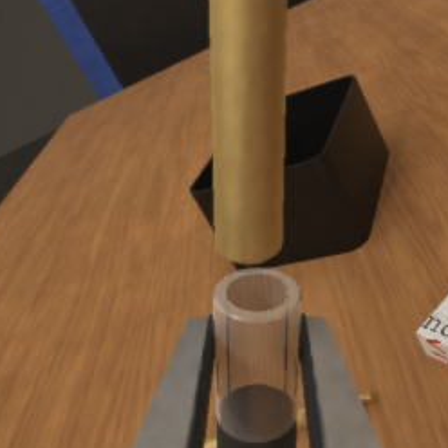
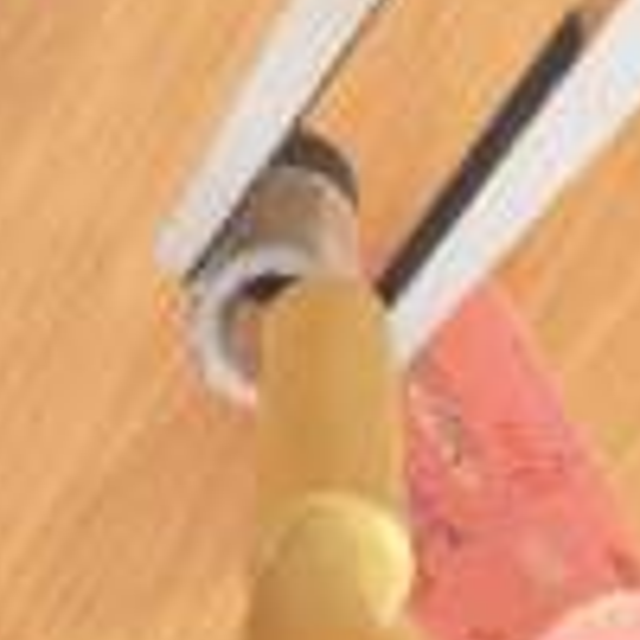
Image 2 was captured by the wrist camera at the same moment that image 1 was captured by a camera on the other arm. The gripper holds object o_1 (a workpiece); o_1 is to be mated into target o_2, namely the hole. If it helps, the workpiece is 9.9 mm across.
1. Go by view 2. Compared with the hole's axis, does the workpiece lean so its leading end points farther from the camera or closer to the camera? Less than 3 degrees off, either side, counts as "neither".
neither
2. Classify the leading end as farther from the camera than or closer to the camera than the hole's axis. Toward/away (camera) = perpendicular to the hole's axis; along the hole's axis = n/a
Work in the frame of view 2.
Closer
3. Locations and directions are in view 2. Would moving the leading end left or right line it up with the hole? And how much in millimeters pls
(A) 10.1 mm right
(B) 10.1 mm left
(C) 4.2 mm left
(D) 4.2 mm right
C
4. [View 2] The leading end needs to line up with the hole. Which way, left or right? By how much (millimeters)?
4.2 mm left
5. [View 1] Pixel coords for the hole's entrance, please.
(257, 291)
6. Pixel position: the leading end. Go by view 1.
(248, 249)
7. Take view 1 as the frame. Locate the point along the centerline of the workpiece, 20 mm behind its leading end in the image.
(248, 122)
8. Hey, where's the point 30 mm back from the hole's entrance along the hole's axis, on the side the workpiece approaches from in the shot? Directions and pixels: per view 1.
(258, 120)
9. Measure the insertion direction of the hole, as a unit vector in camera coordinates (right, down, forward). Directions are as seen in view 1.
[-0.02, 0.93, 0.35]
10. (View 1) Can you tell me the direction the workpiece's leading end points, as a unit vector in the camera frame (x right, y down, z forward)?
[-0.02, 0.93, 0.36]
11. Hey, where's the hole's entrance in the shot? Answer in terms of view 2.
(275, 331)
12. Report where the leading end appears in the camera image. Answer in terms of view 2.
(328, 329)
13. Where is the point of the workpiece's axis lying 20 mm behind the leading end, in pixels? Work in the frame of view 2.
(328, 428)
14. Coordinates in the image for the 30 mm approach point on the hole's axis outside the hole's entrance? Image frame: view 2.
(265, 478)
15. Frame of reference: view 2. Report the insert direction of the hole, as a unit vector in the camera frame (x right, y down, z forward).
[-0.08, -0.23, 0.97]
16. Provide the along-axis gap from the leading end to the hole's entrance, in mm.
11.9
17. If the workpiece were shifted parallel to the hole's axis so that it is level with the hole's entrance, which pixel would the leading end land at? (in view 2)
(328, 280)
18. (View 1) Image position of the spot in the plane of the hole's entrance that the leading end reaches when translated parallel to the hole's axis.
(248, 315)
